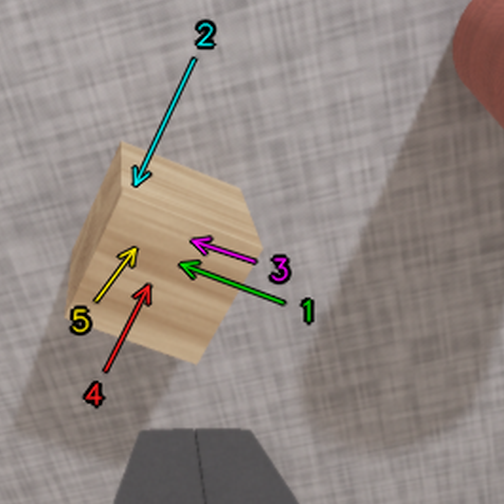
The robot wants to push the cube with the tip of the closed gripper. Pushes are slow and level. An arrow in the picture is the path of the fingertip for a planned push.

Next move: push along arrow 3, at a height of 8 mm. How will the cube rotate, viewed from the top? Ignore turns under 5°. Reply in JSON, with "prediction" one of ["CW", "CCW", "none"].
{"prediction": "none"}
